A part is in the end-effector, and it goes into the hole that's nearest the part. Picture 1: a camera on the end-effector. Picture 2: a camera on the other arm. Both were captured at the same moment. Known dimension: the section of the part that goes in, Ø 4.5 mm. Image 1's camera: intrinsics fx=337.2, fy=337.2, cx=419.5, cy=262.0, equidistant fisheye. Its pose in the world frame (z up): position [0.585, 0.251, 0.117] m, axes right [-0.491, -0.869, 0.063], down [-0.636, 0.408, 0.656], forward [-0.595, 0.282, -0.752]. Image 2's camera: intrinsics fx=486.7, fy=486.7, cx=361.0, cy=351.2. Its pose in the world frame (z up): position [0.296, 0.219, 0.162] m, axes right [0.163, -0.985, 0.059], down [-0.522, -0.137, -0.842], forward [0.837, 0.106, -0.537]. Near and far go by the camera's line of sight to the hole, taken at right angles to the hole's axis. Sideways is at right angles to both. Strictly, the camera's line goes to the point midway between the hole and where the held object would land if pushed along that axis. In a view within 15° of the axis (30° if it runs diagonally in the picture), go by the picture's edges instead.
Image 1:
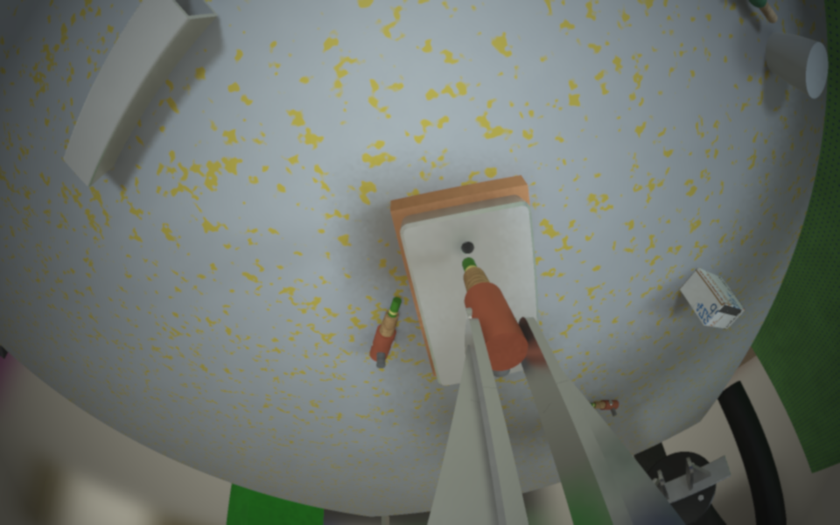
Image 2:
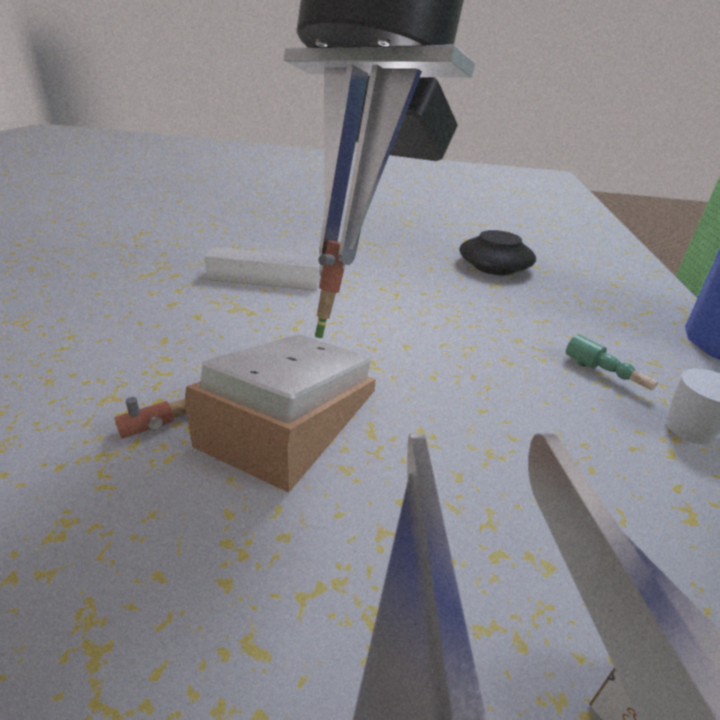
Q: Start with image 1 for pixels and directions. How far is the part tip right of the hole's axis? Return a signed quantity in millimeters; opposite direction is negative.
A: -1.5
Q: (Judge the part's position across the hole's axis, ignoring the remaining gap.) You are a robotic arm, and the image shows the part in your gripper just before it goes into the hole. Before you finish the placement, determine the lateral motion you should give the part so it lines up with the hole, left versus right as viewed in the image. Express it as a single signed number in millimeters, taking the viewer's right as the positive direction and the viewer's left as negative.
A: +1.5 mm
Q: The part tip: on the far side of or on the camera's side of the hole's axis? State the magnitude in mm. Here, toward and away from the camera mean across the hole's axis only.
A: 2.7 mm to the far side
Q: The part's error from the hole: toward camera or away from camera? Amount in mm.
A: Away from camera, 2.7 mm.
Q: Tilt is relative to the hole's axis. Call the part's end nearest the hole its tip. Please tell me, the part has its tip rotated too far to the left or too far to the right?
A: Too far to the left.
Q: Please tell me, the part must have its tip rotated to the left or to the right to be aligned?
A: To the right.
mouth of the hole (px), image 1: (467, 247)
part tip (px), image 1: (468, 263)
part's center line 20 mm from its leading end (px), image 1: (479, 290)
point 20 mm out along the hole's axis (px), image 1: (476, 272)
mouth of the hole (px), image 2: (321, 348)
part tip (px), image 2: (318, 337)
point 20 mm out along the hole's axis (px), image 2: (327, 312)
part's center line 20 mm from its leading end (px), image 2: (326, 300)
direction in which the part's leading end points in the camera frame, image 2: [-0.23, 0.93, 0.29]
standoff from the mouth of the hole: 6.5 mm
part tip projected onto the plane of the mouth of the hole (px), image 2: (316, 348)
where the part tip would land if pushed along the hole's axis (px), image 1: (465, 255)
